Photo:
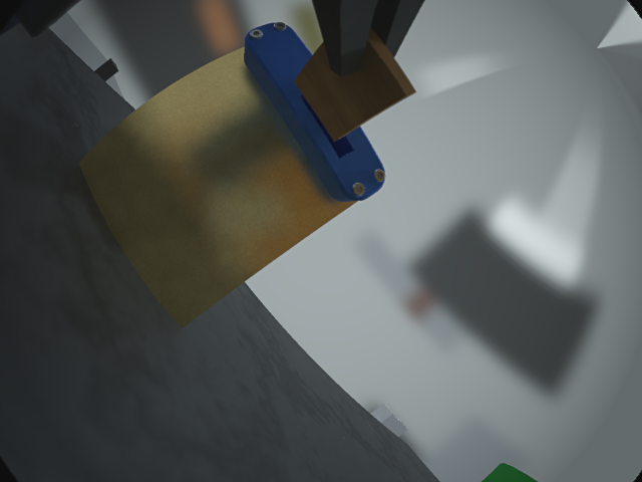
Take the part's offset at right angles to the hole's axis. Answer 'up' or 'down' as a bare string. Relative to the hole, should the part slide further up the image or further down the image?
down

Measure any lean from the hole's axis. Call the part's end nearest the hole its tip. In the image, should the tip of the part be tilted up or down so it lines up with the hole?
up

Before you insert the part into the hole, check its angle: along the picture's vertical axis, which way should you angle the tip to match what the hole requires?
Up

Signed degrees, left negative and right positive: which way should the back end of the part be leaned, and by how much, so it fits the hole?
-10°

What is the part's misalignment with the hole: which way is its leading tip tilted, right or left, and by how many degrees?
Left, 10 degrees

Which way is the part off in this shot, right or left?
It's off to the left.

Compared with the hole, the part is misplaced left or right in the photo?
Left
